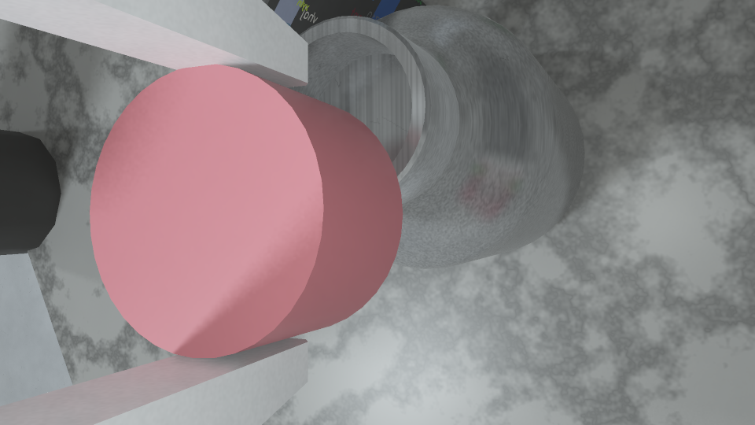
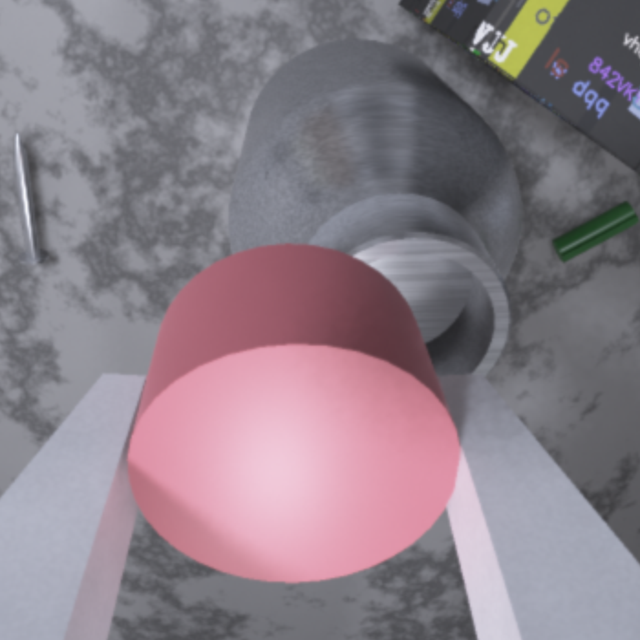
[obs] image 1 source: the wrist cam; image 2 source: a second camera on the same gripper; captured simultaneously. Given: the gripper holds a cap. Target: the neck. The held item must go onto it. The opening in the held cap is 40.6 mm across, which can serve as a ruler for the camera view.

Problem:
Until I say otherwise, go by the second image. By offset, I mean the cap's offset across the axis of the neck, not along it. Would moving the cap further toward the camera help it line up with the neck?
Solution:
No

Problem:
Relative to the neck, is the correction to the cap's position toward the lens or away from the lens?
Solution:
Away from the lens

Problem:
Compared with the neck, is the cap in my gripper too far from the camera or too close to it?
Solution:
It's too close to the camera.

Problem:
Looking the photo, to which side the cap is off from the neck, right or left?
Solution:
Left

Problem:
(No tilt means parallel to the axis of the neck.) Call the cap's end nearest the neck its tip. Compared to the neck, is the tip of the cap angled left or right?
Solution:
Left.
